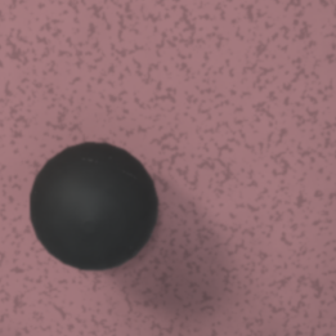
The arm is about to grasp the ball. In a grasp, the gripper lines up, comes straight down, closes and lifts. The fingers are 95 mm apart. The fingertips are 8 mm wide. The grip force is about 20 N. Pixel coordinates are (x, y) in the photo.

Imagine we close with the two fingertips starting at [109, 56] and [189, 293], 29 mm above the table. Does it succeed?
No
